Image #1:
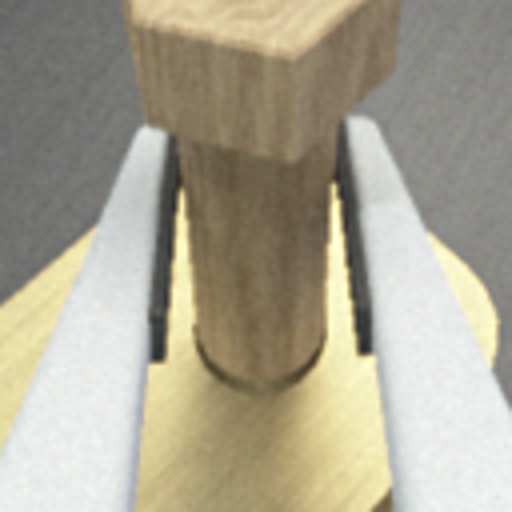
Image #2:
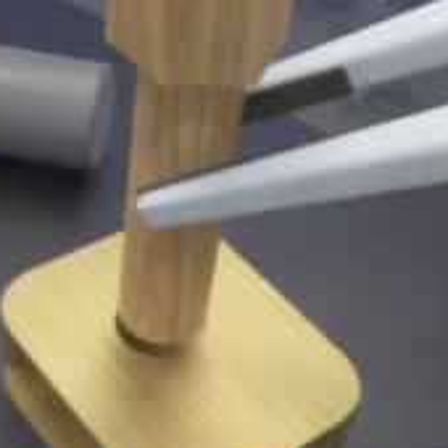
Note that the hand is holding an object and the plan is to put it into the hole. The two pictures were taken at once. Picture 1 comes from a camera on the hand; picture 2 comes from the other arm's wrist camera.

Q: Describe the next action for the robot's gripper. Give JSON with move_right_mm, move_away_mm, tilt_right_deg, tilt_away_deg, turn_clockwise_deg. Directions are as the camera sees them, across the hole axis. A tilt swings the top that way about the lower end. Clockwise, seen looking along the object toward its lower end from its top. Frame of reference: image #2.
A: {"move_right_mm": 0.0, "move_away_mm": 0.0, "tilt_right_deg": 0, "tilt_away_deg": 0, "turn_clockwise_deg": 0}
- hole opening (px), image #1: (260, 325)
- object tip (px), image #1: (260, 313)
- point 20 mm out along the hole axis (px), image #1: (259, 247)
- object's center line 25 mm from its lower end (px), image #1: (258, 210)
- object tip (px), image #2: (162, 309)
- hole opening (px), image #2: (160, 322)
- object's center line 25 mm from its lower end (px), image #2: (175, 206)
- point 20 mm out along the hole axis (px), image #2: (170, 243)
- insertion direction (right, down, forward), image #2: [-0.07, 0.74, 0.67]
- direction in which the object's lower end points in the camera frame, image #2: [-0.07, 0.74, 0.67]
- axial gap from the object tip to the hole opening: 3.4 mm
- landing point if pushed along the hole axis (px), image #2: (160, 322)
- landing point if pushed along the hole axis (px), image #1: (260, 325)
